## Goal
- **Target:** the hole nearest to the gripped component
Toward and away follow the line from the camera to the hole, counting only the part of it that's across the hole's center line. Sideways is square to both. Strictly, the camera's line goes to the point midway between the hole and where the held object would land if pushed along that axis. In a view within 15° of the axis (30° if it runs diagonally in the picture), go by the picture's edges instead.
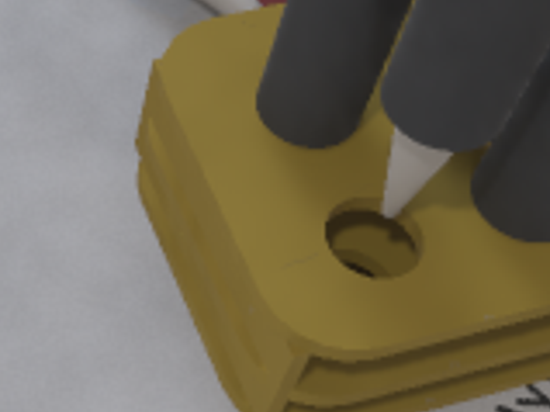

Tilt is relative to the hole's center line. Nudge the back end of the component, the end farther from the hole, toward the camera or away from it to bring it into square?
Away from it
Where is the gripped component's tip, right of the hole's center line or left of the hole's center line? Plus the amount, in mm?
0.2 mm right
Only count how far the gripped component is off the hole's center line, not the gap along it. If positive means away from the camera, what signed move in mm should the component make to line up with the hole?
-4.2 mm
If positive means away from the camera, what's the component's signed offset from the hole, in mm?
+4.2 mm
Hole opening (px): (374, 237)
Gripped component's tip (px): (389, 211)
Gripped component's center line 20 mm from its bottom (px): (425, 137)
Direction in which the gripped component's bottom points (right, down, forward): [0.02, 0.51, 0.86]
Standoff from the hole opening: 2.1 mm
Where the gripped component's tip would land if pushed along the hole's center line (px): (385, 218)
